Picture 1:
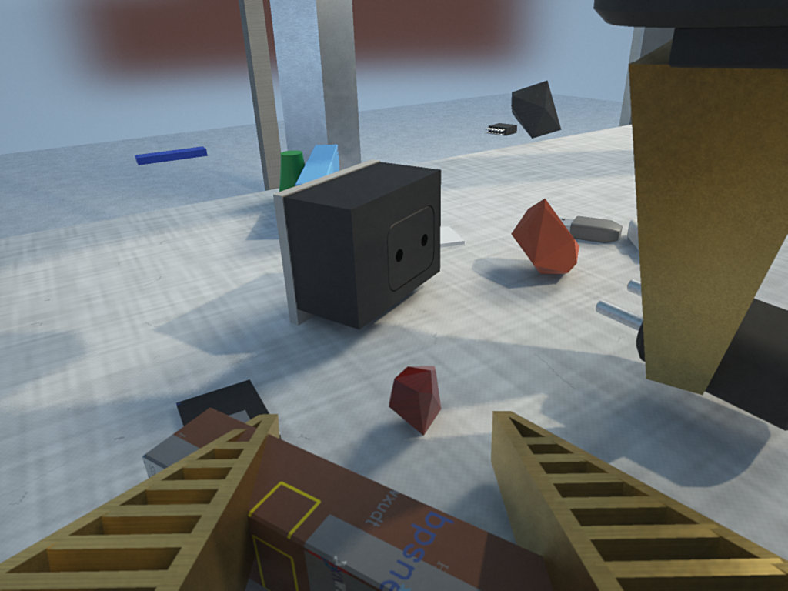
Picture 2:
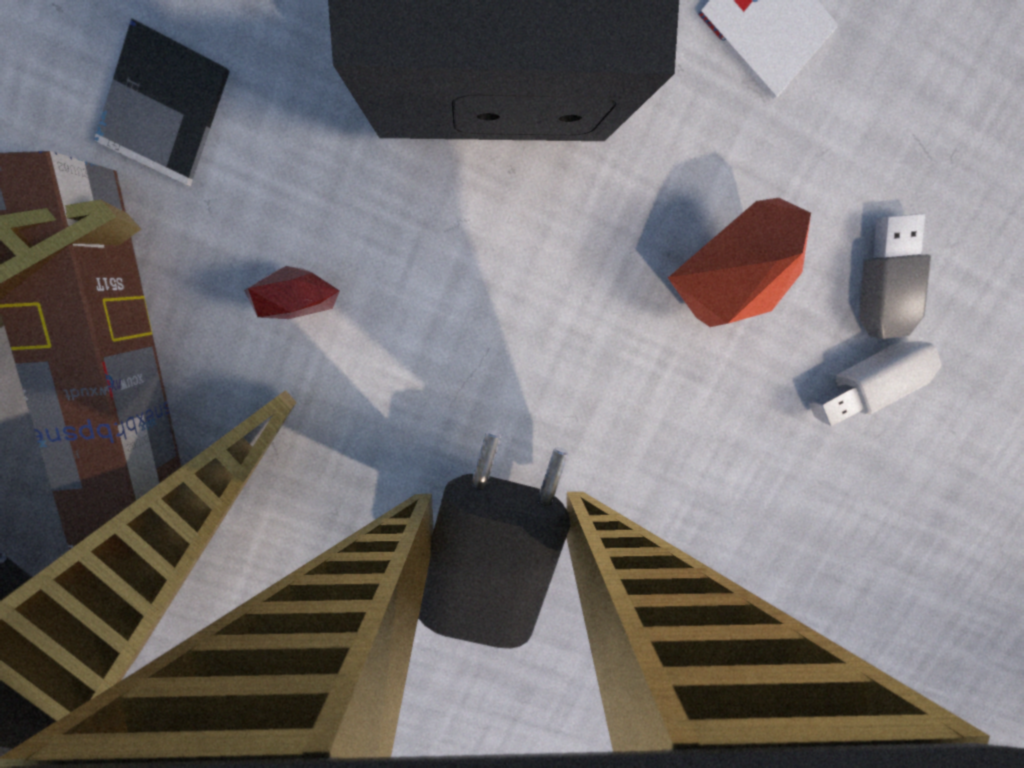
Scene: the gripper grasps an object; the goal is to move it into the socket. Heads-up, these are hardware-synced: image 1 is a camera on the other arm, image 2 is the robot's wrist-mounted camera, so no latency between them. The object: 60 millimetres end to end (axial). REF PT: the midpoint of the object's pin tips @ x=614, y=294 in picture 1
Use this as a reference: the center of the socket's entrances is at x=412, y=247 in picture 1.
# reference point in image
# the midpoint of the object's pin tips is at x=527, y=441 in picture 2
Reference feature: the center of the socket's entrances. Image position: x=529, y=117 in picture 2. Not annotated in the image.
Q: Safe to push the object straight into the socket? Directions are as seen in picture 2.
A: No. Tilt the object's rear end 16 degrees right and 2 degrees closer to the camera, pivoting on its tip. Twist it 4 degrees clockwise, as seen from its rear end. Shift the object 1.0 mm closer to the camera. Then guide it straight in.
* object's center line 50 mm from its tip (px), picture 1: x=783, y=366
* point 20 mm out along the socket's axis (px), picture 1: x=456, y=257
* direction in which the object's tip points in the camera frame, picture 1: [-0.65, -0.39, 0.66]
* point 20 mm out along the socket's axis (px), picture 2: x=529, y=209
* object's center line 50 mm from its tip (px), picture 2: x=480, y=592
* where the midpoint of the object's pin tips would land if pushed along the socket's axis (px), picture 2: x=528, y=119
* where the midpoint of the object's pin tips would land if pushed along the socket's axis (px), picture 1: x=412, y=250
